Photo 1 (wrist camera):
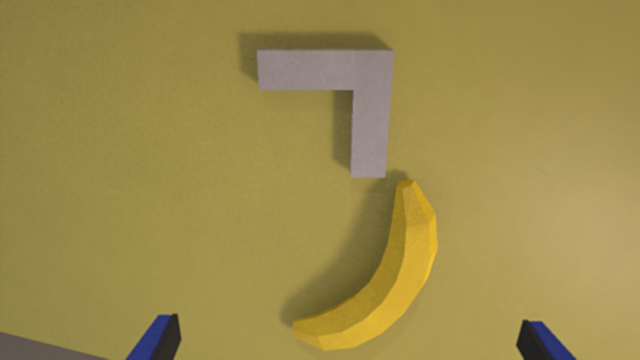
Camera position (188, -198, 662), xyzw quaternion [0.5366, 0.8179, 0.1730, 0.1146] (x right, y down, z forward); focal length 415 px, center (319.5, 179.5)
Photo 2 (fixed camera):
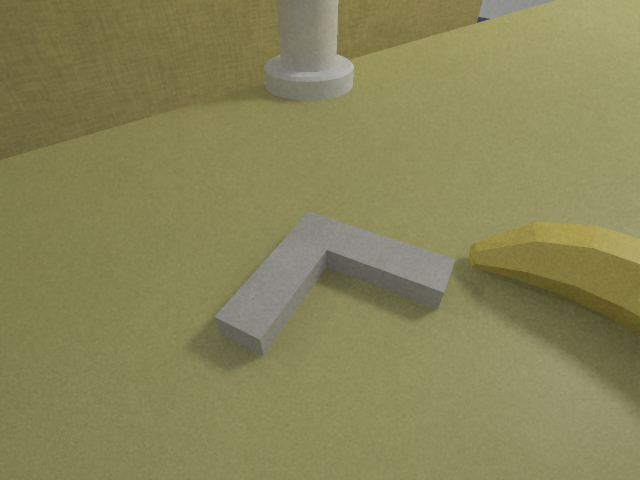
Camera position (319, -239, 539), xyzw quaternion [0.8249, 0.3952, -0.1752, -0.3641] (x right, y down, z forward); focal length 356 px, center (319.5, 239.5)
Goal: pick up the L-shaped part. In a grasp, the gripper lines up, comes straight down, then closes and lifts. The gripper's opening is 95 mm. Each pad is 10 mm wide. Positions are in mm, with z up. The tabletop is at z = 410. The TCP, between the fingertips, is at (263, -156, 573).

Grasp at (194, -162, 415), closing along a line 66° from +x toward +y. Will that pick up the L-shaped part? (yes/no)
no
